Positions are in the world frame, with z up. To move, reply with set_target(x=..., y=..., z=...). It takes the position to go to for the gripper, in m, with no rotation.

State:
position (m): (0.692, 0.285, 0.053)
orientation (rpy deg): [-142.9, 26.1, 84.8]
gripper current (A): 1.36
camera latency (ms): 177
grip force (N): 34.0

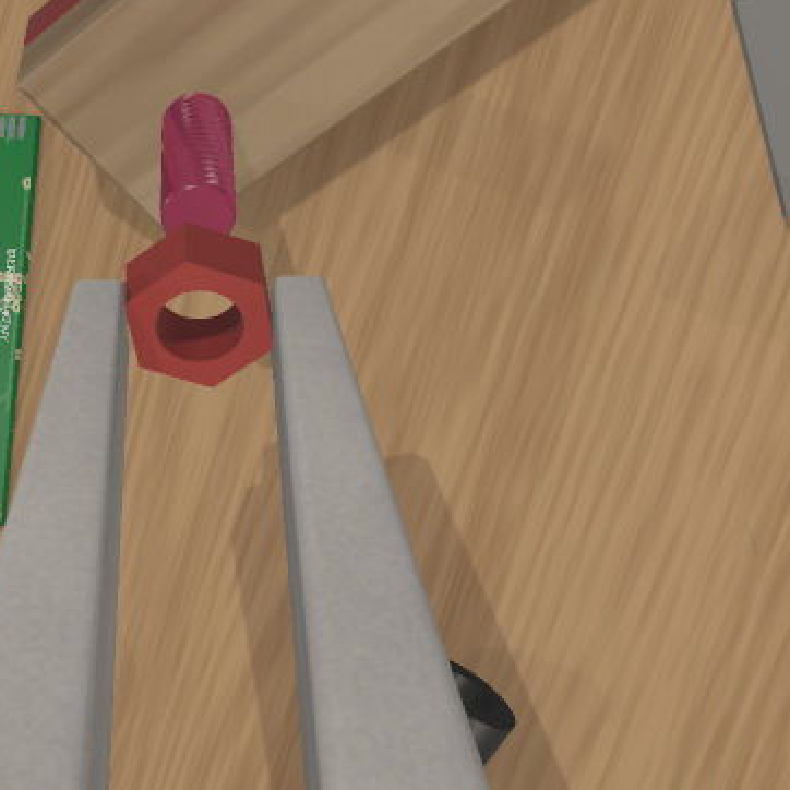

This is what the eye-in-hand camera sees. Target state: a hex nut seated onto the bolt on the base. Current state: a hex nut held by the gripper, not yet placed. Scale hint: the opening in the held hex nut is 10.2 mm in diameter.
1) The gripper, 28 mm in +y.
set_target(x=0.692, y=0.313, z=0.053)

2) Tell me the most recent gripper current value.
1.36 A
